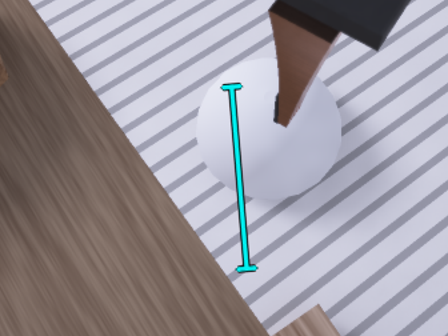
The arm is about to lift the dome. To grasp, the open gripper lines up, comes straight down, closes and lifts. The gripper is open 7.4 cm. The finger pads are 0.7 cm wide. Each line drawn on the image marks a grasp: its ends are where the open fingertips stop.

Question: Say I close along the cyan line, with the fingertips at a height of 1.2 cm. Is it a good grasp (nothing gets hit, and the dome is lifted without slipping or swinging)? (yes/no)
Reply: no
